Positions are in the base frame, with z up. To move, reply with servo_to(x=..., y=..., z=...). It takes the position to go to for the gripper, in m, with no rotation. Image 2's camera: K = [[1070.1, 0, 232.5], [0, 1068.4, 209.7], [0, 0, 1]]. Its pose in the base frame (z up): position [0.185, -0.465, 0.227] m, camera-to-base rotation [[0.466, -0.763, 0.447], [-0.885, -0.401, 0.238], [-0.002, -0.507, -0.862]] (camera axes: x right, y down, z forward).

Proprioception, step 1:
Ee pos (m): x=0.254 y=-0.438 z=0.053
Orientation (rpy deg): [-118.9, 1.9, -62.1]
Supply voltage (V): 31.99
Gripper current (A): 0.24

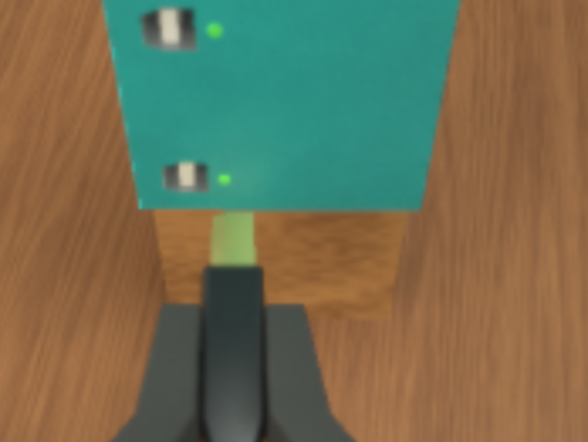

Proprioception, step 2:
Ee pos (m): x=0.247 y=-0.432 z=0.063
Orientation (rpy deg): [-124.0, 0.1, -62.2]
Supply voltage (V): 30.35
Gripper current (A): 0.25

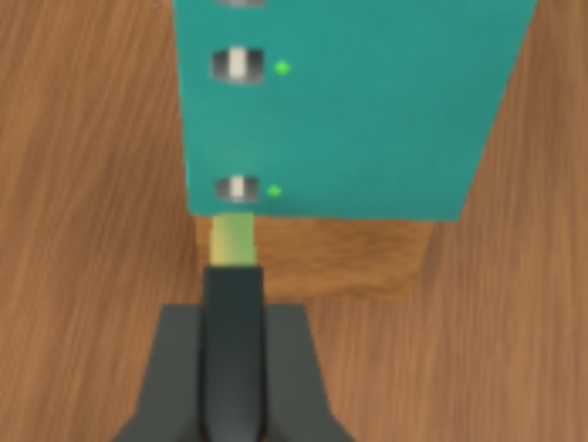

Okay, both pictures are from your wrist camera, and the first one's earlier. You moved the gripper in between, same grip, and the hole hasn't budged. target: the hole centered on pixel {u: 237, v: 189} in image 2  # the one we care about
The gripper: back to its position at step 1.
servo_to(x=0.254, y=-0.438, z=0.053)
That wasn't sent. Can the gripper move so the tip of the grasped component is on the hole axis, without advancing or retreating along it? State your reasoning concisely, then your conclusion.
Now at x=0.247 y=-0.432 z=0.063
Move by x=0.000 y=-0.001 z=0.003
x: 0.247 + 0.000 = 0.247
y: -0.432 - 0.001 = -0.433
z: 0.063 + 0.003 = 0.066
So: servo_to(x=0.247, y=-0.433, z=0.066)
